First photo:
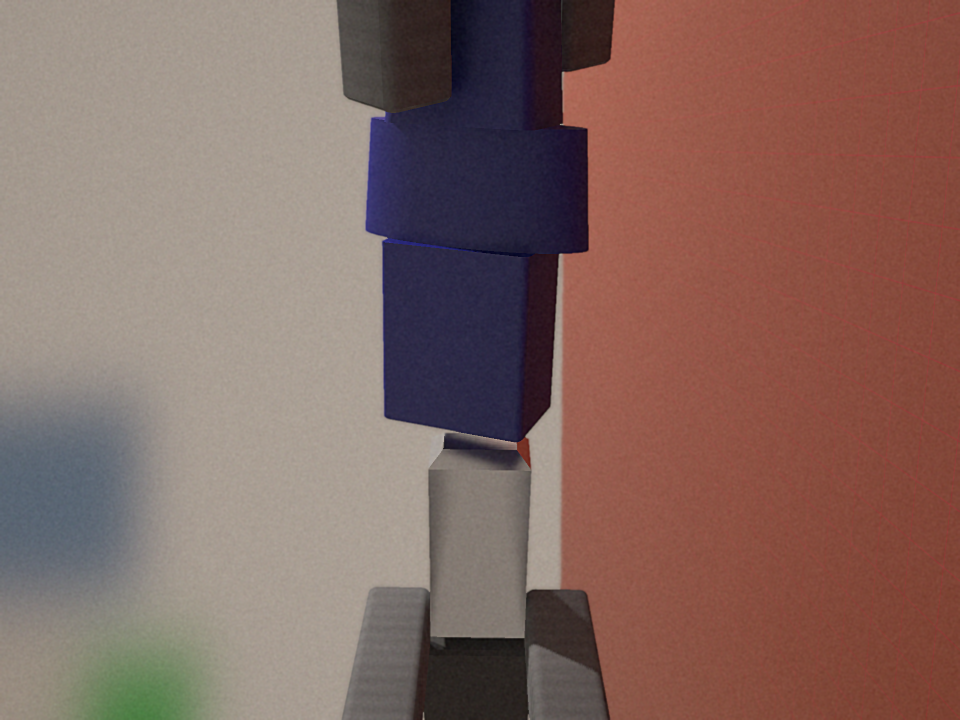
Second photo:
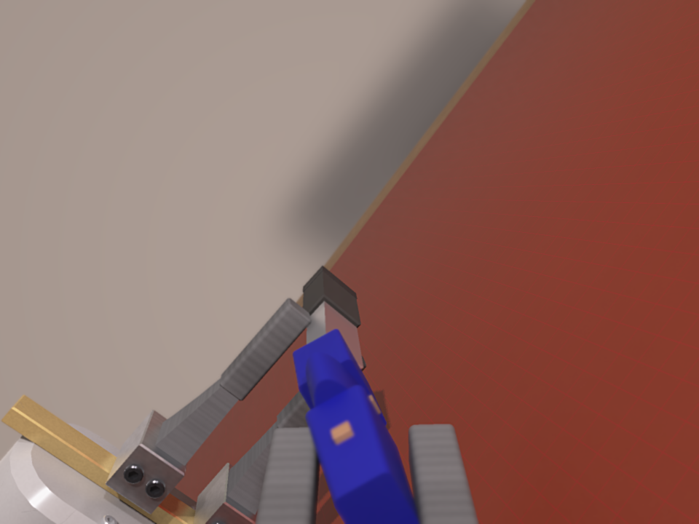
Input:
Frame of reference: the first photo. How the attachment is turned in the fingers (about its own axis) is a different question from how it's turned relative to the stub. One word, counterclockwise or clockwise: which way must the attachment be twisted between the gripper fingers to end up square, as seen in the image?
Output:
clockwise

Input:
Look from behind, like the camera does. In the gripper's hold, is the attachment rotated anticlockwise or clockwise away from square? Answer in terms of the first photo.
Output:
It's rotated anticlockwise by 26 degrees.

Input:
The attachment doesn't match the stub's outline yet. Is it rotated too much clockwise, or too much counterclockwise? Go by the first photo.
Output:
It's rotated too much clockwise.

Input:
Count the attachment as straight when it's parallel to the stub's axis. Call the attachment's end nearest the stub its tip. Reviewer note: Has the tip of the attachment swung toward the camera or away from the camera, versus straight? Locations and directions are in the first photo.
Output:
The tip has swung 7° toward the camera.

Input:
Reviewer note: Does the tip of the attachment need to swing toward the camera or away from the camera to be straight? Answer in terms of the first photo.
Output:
The tip needs to swing 7° away from the camera.

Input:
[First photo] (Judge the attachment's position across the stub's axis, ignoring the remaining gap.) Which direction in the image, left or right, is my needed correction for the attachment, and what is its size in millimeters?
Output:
Right, 2 mm
